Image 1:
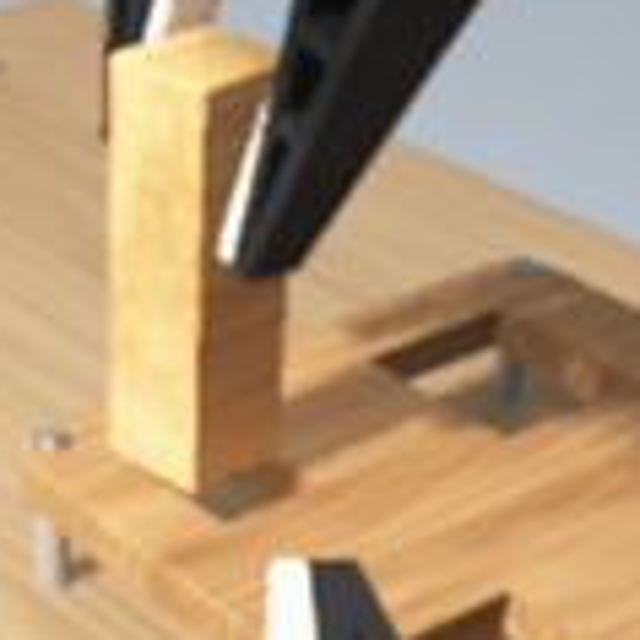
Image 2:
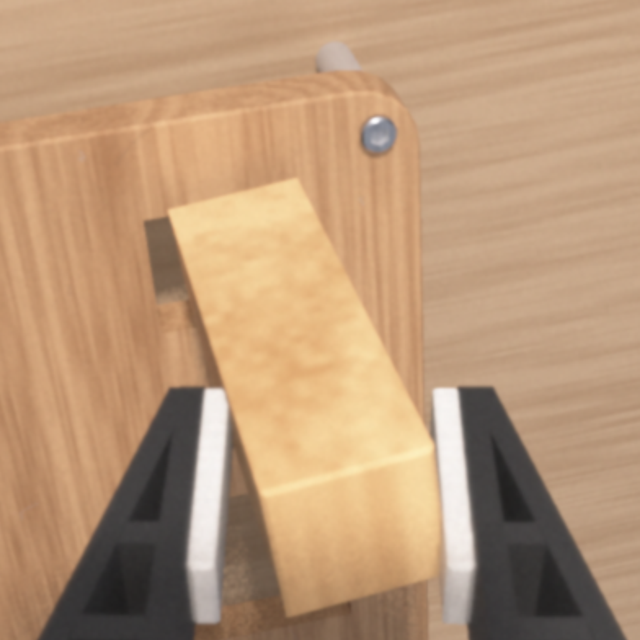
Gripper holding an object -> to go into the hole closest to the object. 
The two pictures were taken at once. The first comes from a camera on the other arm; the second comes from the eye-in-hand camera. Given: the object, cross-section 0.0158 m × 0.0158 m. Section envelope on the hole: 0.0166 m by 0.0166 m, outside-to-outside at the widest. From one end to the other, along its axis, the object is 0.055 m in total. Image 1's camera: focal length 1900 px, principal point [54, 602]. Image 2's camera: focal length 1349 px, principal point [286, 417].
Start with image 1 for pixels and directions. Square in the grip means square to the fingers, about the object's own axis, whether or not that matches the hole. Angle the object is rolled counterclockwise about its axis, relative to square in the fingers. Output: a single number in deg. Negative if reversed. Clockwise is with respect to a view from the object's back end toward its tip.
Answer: 8.0
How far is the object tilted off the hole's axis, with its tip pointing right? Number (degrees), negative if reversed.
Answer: 1.1
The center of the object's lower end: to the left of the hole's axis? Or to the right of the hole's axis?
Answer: Left
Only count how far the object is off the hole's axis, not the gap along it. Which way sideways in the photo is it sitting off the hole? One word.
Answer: left
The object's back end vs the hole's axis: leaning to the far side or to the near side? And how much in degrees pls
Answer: Far side, 0.4°
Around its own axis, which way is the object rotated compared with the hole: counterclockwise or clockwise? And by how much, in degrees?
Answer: Counterclockwise, 4.6°
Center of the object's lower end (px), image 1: [195, 453]
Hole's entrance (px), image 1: [232, 477]
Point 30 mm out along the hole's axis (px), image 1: [245, 276]
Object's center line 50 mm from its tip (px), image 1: [204, 92]
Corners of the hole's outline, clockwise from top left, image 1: [146, 469], [240, 433], [319, 485], [224, 524]
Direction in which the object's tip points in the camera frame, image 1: [0.02, 0.81, 0.58]
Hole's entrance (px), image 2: [217, 267]
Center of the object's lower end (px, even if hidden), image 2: [243, 249]
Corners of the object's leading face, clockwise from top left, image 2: [171, 210], [293, 180], [311, 285], [196, 314]
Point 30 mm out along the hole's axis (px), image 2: [261, 405]
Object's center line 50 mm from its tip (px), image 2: [346, 505]
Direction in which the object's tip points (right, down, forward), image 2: [-0.22, -0.57, 0.79]
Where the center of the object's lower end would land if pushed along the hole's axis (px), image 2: [238, 234]
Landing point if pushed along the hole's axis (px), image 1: [193, 477]
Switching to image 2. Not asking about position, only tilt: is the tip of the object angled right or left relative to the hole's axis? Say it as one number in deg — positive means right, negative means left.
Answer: -1.1
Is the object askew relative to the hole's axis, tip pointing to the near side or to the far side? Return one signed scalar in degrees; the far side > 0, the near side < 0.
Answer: 0.3
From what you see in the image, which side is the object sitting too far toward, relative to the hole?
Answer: The right
